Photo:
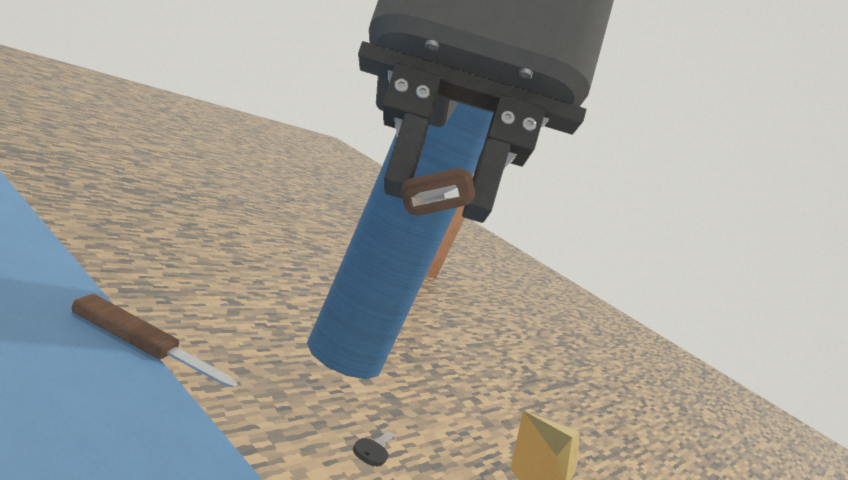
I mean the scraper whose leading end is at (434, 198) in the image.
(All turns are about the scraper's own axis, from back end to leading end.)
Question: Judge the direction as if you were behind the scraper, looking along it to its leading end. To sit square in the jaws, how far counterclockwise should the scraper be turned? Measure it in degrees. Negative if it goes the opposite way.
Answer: 29
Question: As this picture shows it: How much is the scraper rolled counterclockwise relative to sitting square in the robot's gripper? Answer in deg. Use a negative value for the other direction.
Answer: 29
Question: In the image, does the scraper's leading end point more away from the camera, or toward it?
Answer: Toward
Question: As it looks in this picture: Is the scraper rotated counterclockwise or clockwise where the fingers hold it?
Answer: Counterclockwise
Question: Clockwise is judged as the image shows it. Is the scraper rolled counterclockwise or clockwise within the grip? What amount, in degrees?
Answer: Counterclockwise, 29 degrees
